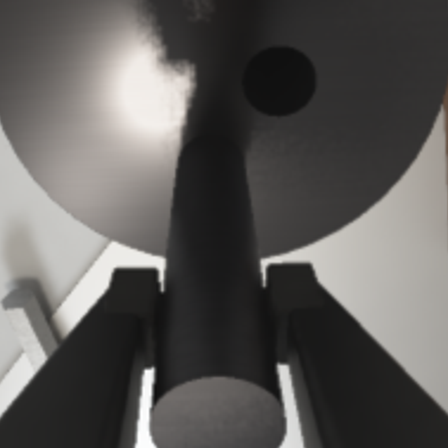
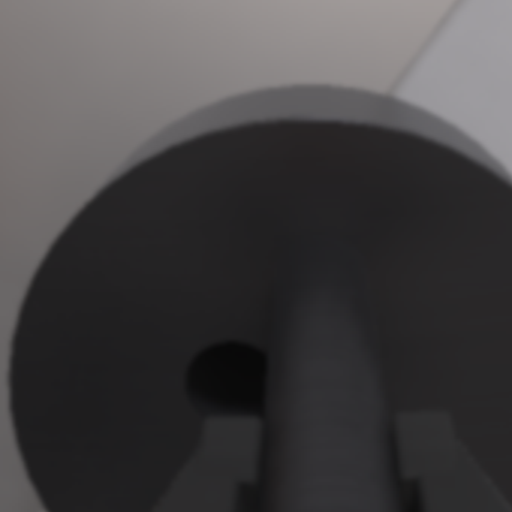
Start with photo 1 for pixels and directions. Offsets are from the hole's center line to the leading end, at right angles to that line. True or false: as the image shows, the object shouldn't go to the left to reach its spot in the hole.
True
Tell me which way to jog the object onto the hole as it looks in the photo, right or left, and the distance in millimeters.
Right, 21.1 millimeters
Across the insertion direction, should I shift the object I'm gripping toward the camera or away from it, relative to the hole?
I should shift it toward the camera.
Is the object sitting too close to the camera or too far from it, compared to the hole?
Too far
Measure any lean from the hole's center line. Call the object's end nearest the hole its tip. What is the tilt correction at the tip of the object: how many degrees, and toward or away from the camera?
6° toward the camera
